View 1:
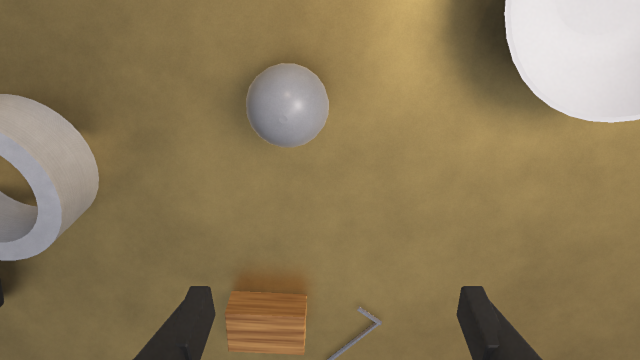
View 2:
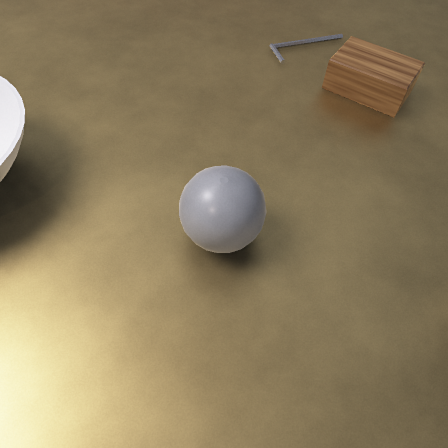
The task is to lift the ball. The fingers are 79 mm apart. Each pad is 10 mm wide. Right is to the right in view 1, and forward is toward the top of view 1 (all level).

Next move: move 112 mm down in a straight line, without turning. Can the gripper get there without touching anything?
Yes
